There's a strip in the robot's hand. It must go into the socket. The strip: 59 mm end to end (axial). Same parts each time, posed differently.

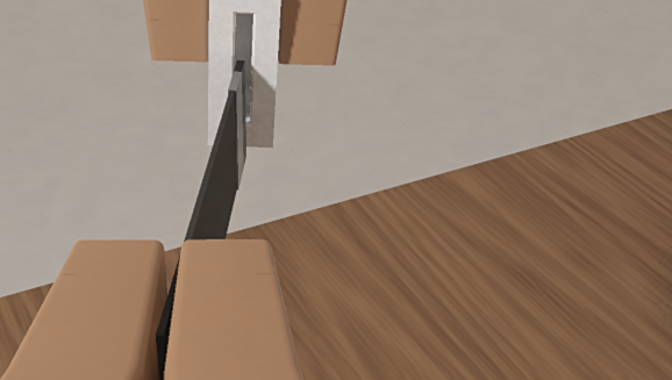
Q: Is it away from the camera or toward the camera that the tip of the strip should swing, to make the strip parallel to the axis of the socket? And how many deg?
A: Away, 1.4°

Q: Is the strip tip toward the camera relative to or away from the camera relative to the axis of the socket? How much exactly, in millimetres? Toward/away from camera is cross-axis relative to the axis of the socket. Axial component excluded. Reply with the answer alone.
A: Away, 5.4 mm

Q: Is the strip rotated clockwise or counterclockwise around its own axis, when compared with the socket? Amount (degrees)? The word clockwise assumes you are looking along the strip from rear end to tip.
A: Counterclockwise, 2.7°
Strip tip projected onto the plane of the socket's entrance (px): (242, 108)
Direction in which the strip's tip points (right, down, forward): [0.08, -0.57, 0.82]

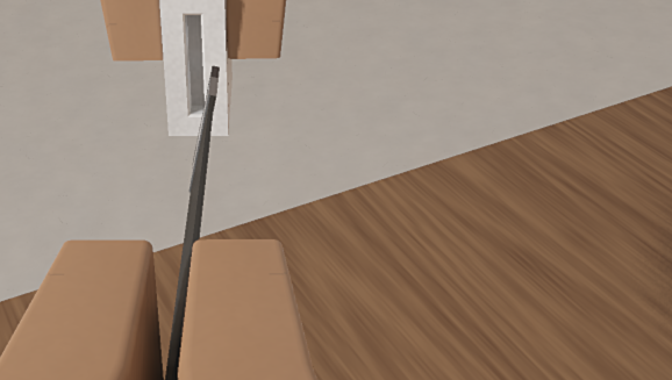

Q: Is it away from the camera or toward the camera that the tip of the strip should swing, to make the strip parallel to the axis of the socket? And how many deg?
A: 0.0°

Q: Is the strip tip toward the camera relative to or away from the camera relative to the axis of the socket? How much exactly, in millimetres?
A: Away, 1.5 mm

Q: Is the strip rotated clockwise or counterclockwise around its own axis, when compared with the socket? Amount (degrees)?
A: Clockwise, 12.9°
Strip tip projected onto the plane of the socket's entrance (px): (210, 79)
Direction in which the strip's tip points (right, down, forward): [-0.01, -0.56, 0.83]
